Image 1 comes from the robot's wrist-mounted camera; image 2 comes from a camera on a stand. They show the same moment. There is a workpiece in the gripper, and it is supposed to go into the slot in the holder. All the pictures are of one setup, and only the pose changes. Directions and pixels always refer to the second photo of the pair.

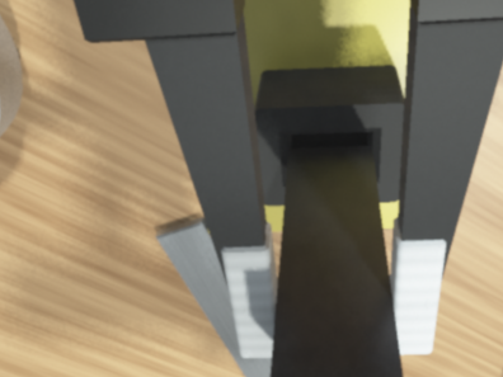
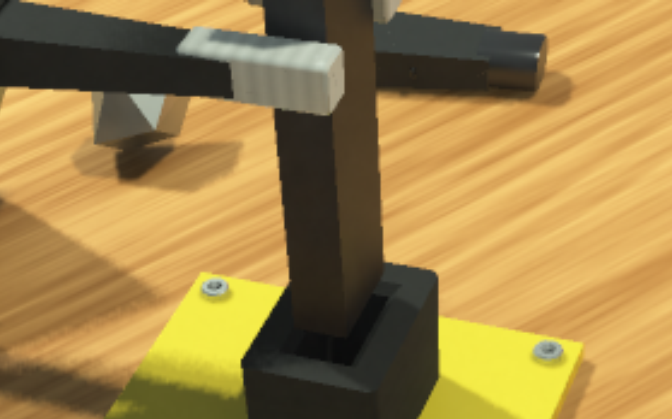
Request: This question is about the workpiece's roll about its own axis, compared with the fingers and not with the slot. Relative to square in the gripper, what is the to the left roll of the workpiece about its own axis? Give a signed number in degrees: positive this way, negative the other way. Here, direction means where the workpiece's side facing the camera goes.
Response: 1

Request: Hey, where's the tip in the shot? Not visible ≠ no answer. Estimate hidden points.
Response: (340, 303)

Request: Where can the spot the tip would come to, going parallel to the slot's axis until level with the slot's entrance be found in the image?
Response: (341, 317)

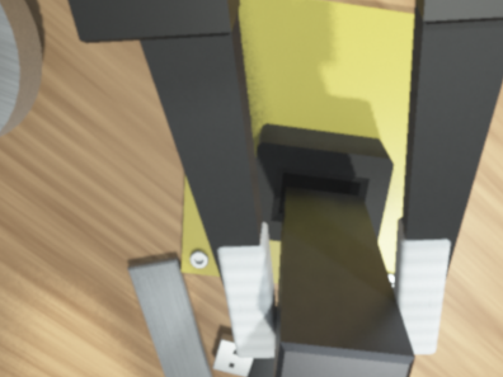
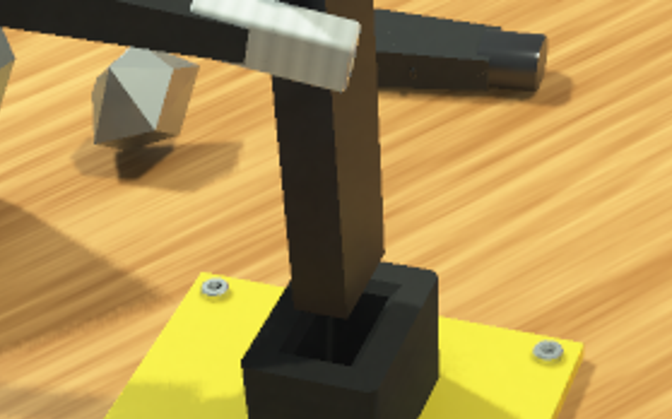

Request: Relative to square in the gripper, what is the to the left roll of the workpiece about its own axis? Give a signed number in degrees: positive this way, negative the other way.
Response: 11

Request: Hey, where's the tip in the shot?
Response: (340, 284)

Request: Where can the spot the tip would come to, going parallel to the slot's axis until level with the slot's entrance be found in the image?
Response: (342, 316)

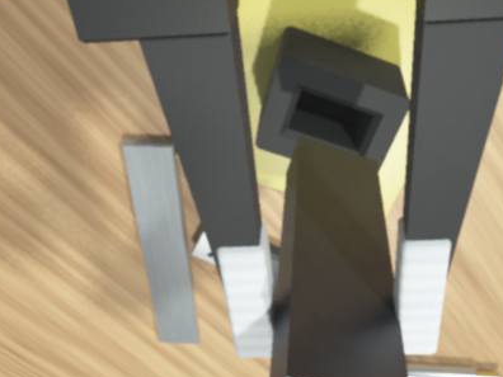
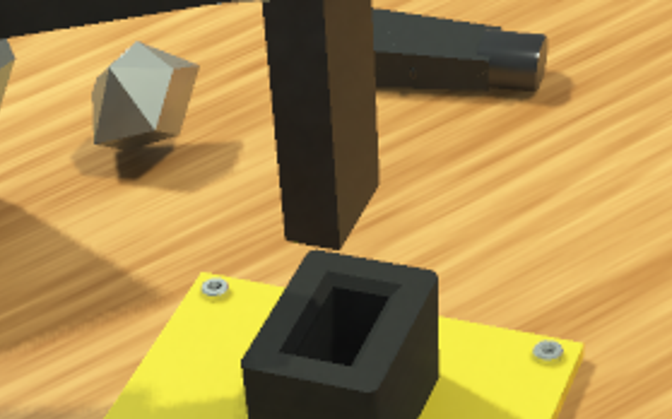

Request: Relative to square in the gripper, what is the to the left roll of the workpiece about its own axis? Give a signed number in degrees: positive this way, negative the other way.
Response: 22

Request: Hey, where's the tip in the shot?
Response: (333, 216)

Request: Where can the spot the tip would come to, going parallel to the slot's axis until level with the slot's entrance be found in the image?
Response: (340, 318)

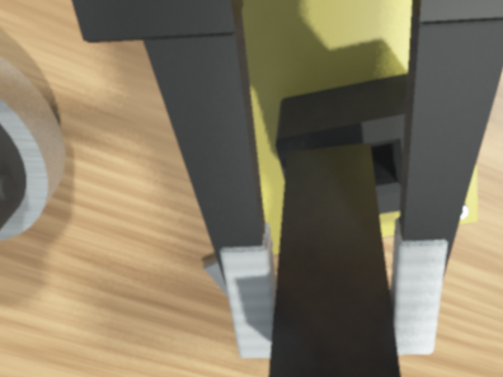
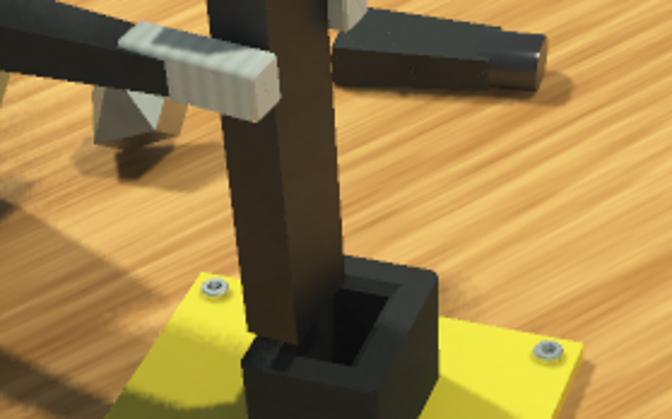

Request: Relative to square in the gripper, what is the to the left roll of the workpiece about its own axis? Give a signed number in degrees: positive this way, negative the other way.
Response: -4

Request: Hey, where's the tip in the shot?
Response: (297, 309)

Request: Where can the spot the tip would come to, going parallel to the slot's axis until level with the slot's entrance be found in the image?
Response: (299, 329)
